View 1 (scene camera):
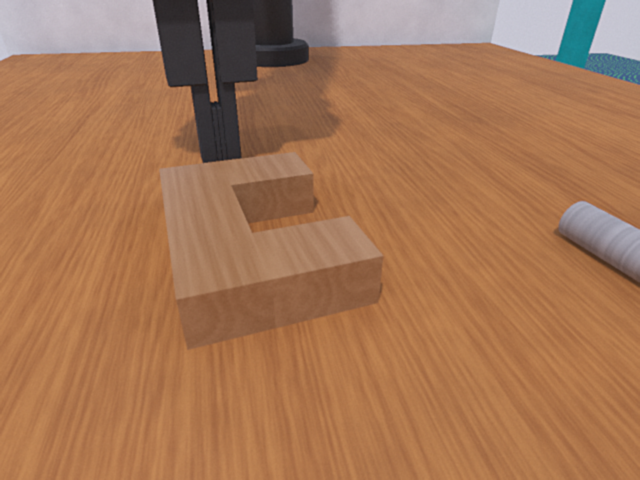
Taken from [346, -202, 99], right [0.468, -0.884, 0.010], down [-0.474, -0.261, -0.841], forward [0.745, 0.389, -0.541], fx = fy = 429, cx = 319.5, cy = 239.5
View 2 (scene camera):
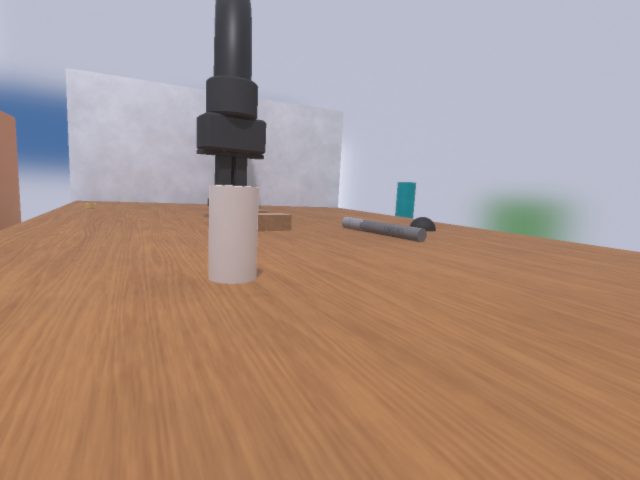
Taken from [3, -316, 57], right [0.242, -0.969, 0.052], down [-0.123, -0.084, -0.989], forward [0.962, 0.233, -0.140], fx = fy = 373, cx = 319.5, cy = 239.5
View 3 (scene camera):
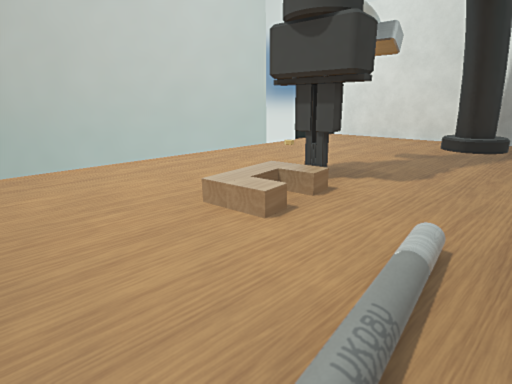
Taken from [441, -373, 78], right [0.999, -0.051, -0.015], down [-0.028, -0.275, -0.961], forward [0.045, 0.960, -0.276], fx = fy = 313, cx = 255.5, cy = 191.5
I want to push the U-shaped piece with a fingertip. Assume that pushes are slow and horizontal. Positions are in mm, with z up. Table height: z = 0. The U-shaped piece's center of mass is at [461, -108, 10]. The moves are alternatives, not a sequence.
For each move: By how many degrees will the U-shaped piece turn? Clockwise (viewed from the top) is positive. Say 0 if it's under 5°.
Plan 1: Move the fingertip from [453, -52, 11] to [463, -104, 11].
12
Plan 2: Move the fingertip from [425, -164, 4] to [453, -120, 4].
0
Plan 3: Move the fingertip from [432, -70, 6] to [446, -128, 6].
-27
